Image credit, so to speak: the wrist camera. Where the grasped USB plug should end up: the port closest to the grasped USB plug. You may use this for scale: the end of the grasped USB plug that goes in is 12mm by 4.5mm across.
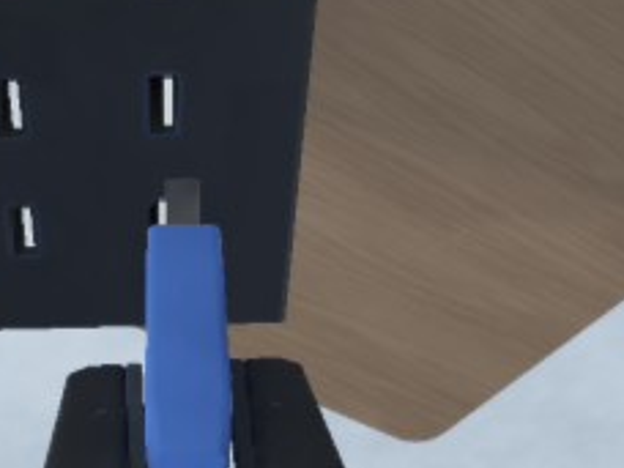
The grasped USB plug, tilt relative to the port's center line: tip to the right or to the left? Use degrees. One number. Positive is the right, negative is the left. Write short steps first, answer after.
Tip at (181, 209)
30 mm back along its center line: (186, 377)
If it were straight, that would be at (194, 384)
The difference has a component of 8.0 px to the left
At about 8.32 px/mm, that's 8.0 / 8.32 = 1.0 mm
Its back end leans asin(1.0 / 30) = 2° that way, so its tip points to the right
Final answer: 2
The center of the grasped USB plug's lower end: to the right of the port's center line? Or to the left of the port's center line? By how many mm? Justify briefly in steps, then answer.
Tip at (181, 209), port at (163, 105)
Gap along the axis ≈ 28.4 mm
Pushed straight in, it lands at (172, 89)
Its miss has a component of 10.7 px to the right
Scale that way ≈ 6.0 px/mm
Offset = 10.7 / 6.0 = 1.8 mm
Final answer: right, 1.8 mm
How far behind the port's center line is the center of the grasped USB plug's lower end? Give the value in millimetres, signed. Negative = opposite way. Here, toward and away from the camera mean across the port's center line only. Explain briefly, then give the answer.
Tip at (181, 209), port at (163, 105)
Gap along the axis ≈ 28.4 mm
Pushed straight in, it lands at (172, 89)
Its miss has a component of 14.9 px toward the viewer
Scale that way ≈ 4.73 px/mm
Offset = 14.9 / 4.73 = 3.2 mm
Final answer: -3.2
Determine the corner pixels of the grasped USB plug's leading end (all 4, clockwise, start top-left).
(166, 177), (198, 177), (196, 240), (166, 240)
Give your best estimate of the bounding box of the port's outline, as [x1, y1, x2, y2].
[148, 75, 177, 133]
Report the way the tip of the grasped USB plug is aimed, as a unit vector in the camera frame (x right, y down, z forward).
[0.01, -0.54, 0.84]
